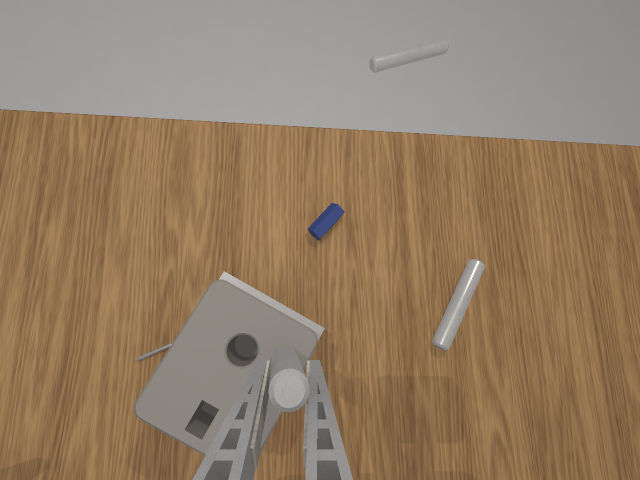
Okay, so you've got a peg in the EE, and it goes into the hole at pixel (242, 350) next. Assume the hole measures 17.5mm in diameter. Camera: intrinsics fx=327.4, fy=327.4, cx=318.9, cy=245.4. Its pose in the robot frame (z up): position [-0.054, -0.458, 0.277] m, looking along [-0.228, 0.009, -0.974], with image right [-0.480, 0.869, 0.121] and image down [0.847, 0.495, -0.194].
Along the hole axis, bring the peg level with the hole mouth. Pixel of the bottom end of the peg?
(284, 357)
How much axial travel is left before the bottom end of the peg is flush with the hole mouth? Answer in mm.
Hard to tell when looking along the axis: probably 0 to 7 mm. A side view would help.
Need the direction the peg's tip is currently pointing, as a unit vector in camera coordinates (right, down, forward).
[-0.12, 0.19, 0.97]
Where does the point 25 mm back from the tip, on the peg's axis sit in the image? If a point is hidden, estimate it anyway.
(285, 364)
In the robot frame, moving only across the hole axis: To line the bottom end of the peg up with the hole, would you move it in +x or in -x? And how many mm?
+x, 8 mm
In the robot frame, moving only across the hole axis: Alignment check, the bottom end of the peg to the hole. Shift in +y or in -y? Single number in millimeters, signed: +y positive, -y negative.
-23
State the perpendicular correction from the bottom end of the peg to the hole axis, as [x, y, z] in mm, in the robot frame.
[8.2, -22.8, 0.0]
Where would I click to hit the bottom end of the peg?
(284, 357)
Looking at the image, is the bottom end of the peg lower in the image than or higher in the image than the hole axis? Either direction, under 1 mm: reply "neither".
lower
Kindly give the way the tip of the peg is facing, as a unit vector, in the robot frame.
[0.00, 0.00, -1.00]
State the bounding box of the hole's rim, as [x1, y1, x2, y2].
[226, 334, 257, 366]
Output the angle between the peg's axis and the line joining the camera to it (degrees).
8°
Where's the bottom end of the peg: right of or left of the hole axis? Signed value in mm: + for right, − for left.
24
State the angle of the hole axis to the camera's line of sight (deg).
9°
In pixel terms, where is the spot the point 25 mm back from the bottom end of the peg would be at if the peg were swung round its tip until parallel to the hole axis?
(285, 364)
